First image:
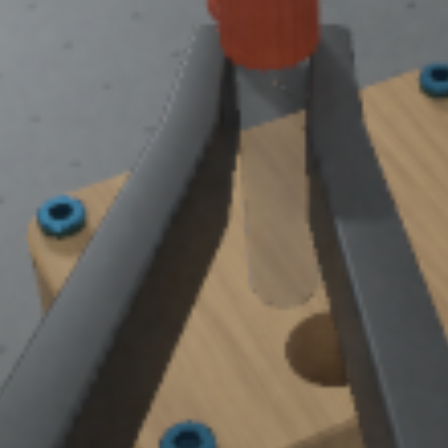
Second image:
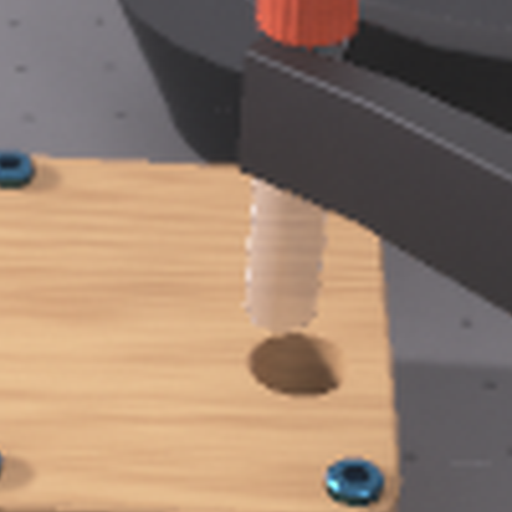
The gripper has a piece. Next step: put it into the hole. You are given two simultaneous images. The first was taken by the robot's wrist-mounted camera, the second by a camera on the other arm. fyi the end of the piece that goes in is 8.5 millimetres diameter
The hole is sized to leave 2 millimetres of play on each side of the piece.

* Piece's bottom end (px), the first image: [284, 285]
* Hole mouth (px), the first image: [334, 348]
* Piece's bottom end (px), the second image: [280, 312]
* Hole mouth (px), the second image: [299, 364]
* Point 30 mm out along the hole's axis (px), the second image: [320, 154]
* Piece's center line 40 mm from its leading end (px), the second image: [308, 8]
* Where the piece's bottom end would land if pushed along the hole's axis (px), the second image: [273, 388]
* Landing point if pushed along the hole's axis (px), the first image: [288, 345]
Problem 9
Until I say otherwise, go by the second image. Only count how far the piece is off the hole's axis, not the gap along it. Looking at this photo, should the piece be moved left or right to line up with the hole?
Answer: It should be moved right.
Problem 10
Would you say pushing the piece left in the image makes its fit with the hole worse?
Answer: Yes
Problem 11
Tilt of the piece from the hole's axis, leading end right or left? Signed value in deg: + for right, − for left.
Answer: 0.0
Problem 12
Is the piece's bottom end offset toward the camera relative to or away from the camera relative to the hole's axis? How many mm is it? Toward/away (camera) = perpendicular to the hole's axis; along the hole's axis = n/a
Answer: Toward, 5 mm
